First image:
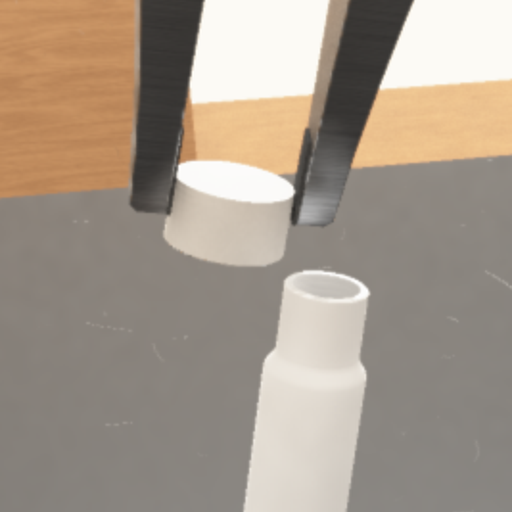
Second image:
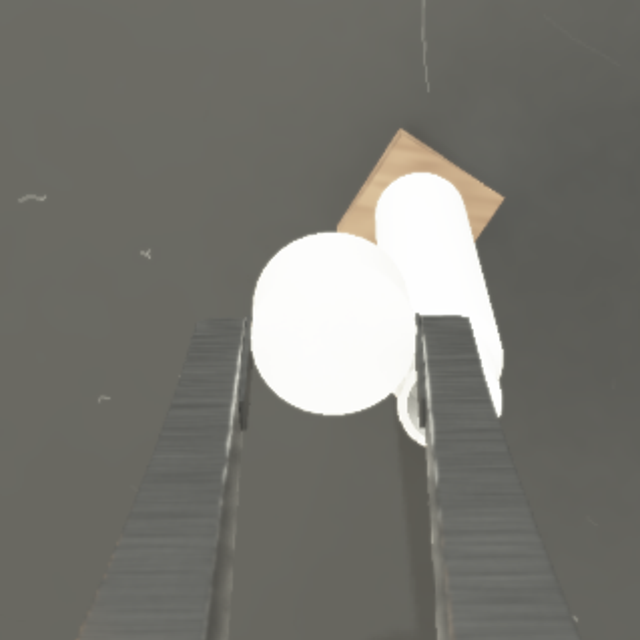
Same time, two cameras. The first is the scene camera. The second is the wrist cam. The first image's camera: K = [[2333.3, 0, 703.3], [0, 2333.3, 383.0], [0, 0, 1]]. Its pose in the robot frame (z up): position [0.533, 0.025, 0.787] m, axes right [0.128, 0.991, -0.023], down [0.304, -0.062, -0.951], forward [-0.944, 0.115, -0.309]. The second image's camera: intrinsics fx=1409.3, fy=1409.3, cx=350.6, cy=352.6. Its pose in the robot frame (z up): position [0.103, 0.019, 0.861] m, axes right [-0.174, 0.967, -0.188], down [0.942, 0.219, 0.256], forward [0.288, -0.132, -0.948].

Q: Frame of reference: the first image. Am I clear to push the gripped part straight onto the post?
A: No. Tilt the gripped part's tail end 2° to the left, pivoting on its leading end. Shift the gripped part 17.5 mm to the right and 11.1 mm toward the viewer. Then guide it straight on.
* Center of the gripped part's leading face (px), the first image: [223, 245]
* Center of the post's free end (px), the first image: [327, 286]
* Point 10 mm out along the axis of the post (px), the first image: [335, 228]
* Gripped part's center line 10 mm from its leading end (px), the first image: [233, 188]
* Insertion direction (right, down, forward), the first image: [-0.19, 0.91, 0.36]
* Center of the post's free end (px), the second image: [449, 405]
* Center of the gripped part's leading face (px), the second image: [331, 306]
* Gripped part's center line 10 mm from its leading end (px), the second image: [333, 334]
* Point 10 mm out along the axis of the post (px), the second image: [454, 437]
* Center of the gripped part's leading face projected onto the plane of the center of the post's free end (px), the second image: [331, 305]
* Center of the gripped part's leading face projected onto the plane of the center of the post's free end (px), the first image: [223, 248]
